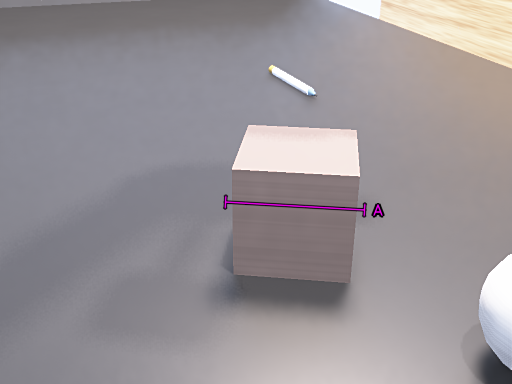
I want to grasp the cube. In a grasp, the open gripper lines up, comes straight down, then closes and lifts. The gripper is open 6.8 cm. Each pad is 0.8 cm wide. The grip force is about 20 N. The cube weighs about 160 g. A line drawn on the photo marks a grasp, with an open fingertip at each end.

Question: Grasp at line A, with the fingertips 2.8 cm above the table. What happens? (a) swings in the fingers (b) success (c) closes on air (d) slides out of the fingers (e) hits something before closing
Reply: b
